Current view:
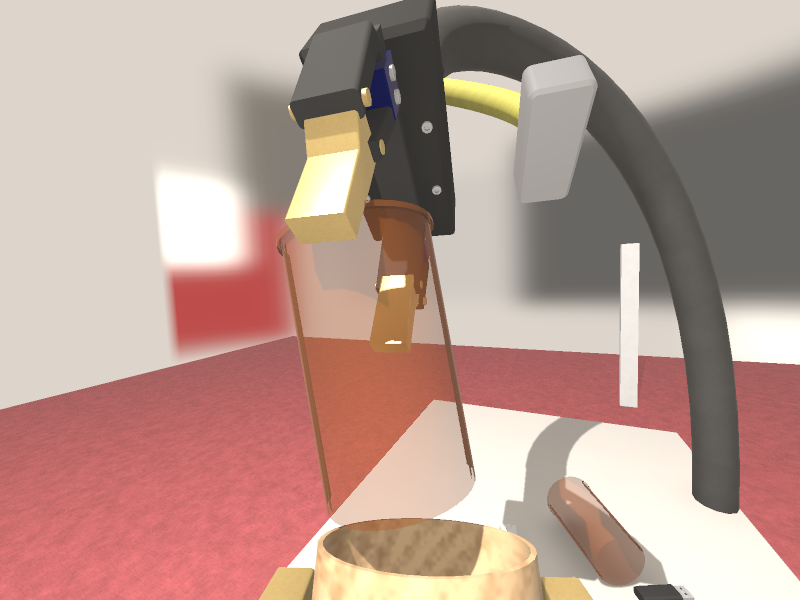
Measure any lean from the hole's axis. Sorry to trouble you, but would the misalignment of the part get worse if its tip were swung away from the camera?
Yes
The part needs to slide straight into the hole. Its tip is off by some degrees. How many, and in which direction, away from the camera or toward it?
18 degrees, away from the camera.
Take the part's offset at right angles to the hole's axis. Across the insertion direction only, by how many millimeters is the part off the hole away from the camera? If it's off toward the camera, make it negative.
+21.0 mm
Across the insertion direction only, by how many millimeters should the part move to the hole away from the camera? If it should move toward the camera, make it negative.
-21.0 mm
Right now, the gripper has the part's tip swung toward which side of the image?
Right
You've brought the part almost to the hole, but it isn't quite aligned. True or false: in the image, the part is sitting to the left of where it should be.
True
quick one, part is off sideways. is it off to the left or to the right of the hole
to the left
